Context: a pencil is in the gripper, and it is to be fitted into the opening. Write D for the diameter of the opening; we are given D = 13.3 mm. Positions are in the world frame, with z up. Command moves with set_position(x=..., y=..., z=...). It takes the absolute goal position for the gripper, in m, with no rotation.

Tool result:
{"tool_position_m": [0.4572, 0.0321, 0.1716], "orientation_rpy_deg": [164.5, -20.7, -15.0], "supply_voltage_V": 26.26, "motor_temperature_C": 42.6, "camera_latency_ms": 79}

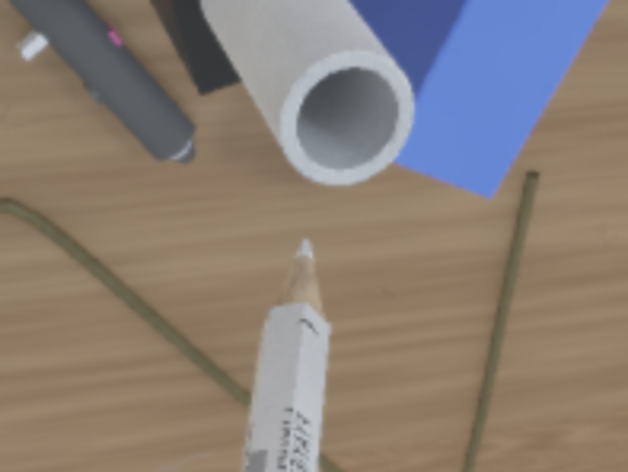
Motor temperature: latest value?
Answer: 42.6 C

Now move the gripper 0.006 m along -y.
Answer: set_position(x=0.4572, y=0.0261, z=0.1716)

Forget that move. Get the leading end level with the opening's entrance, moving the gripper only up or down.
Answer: set_position(x=0.4572, y=0.0321, z=0.1689)
